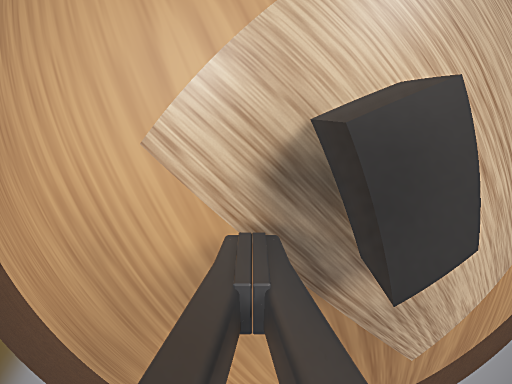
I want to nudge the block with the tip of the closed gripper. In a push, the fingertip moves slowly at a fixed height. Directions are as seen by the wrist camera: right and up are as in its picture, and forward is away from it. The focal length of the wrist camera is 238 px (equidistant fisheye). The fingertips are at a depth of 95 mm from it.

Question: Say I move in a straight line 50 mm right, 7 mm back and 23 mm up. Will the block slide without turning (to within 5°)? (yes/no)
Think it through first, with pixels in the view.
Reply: The push goes from (252, 256) to (376, 199).
In the view, it goes mostly right.
The center of mass is at (408, 187). Projected to the push's height, it's at (404, 185).
The push's line passes through the center of mass.
Pushing right, through the center of mass, slides it with almost no turn.
Answer: yes

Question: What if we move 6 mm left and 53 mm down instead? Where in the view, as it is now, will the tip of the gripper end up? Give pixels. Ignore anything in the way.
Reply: (241, 356)

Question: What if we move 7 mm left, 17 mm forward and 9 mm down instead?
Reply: (237, 264)

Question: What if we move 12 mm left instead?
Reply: (222, 256)
